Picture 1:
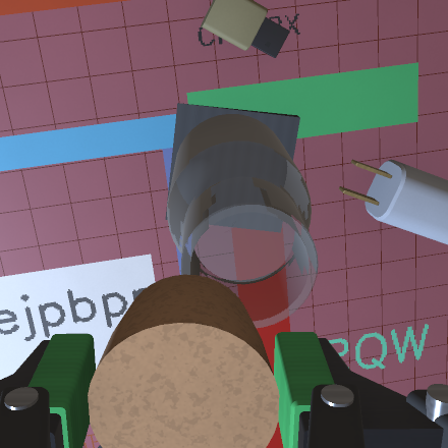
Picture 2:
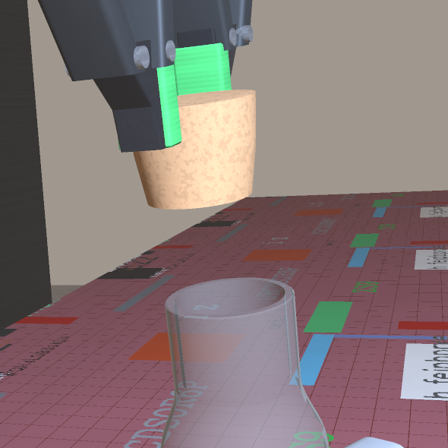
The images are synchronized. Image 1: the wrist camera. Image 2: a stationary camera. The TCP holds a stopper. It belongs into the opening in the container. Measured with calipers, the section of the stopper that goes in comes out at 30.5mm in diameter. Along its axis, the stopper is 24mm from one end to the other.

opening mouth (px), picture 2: [228, 296]
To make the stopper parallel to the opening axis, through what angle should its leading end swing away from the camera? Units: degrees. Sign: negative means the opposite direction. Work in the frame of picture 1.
0
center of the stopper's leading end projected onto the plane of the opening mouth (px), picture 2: [211, 314]
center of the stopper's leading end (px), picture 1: [187, 332]
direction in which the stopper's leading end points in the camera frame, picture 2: [0.13, 0.95, 0.28]
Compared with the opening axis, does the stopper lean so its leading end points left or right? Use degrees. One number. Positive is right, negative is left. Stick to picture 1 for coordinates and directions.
0
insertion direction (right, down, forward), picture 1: [-0.01, -0.30, 0.95]
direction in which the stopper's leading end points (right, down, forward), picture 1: [-0.01, -0.30, 0.95]
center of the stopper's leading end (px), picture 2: [199, 197]
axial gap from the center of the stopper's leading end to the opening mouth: 32 mm
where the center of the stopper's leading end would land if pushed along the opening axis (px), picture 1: [190, 269]
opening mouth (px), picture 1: [249, 268]
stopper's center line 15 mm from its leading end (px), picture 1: [185, 375]
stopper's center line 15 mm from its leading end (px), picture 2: [193, 138]
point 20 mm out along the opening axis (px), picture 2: [221, 226]
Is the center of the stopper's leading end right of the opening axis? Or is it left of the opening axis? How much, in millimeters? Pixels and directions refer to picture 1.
left, 15 mm
